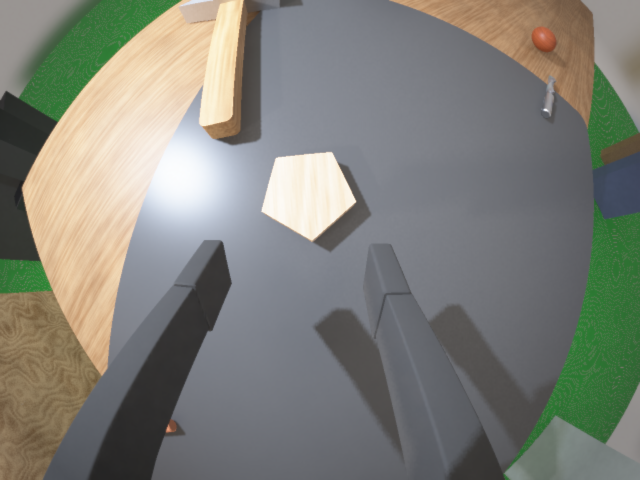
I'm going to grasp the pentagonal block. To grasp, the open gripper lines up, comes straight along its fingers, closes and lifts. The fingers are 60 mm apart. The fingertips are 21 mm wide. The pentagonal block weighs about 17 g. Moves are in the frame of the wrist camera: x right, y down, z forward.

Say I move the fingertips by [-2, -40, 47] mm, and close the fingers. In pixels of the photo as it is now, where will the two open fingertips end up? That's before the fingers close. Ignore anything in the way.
[252, 193] and [348, 194]

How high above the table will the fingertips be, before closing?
14 mm

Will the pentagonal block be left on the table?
Yes.

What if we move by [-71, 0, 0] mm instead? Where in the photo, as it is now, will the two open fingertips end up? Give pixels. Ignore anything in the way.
[114, 258] and [205, 265]

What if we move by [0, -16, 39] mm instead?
[250, 230] and [353, 232]

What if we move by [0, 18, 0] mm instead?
[229, 304] and [364, 308]
